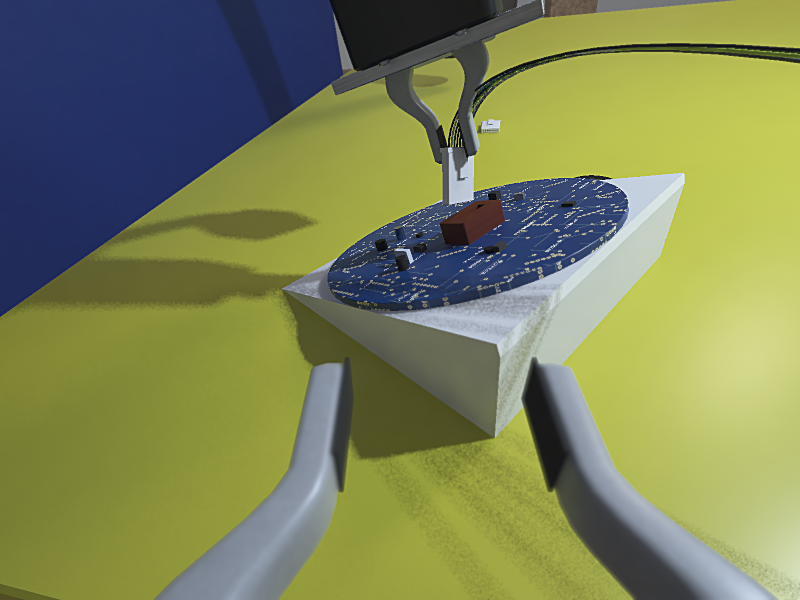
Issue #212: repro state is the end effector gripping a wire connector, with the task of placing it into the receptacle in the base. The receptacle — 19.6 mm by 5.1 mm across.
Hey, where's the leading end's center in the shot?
(458, 202)
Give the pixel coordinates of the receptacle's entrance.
(470, 211)
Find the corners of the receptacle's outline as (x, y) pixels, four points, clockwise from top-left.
(454, 218), (477, 204), (485, 204), (461, 218)
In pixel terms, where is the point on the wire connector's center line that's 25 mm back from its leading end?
(458, 150)
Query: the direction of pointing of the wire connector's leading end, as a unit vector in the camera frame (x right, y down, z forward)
[0.05, 0.93, 0.35]
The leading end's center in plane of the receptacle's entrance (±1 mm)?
No
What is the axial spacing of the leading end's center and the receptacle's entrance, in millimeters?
7.3 mm
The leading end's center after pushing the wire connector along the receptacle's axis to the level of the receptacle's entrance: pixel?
(461, 216)
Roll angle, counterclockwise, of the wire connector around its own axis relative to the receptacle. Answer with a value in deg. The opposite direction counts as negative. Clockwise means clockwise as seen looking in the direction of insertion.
1
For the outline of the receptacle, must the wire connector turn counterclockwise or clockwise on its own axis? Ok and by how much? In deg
Clockwise, 1°
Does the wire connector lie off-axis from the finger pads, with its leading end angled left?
Yes
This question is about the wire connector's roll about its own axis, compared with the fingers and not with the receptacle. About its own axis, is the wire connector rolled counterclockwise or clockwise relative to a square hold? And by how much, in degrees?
Clockwise, 26°
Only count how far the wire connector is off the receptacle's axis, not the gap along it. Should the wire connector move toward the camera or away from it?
away
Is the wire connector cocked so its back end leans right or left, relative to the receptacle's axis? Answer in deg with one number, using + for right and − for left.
15
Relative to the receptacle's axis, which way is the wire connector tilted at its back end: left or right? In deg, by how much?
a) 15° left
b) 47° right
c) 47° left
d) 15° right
d
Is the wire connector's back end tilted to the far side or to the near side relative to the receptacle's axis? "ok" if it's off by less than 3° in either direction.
Far side
